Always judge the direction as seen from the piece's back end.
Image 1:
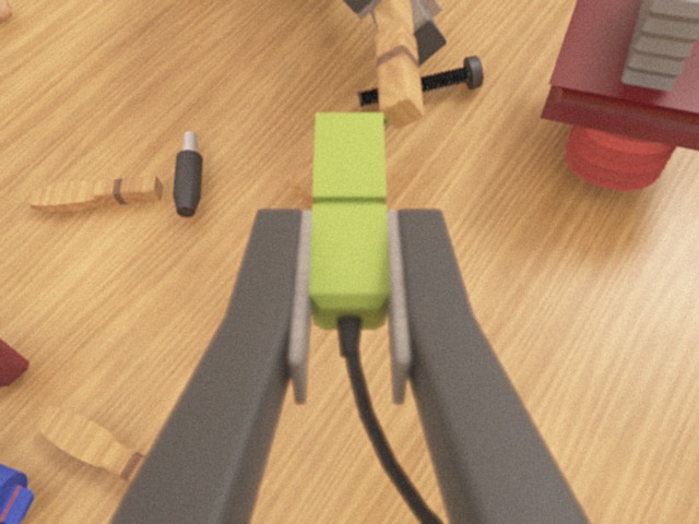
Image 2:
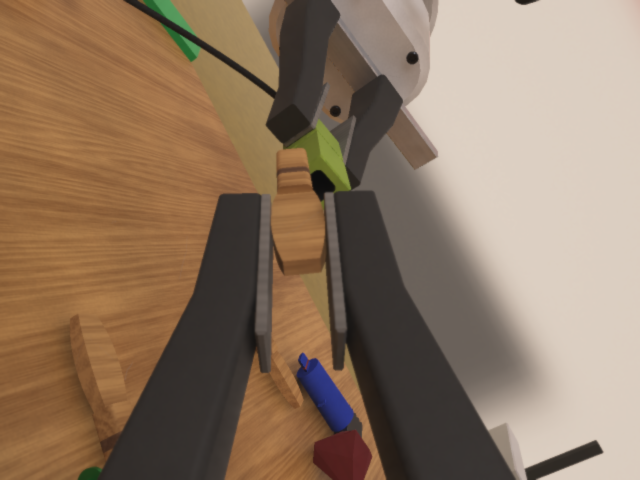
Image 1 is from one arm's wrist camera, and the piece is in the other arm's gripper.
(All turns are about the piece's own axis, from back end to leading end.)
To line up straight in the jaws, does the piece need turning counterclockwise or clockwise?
clockwise
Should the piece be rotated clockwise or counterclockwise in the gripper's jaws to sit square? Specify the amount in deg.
clockwise, 4°
